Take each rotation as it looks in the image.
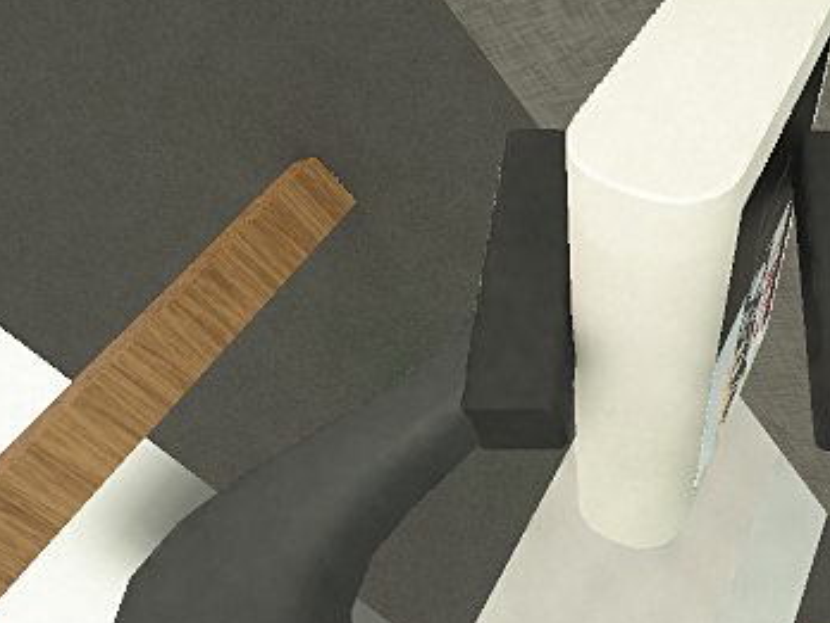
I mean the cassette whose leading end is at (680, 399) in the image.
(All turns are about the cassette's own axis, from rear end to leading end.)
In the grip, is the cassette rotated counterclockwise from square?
No

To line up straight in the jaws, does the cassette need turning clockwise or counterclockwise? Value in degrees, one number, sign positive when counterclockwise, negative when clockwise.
+22
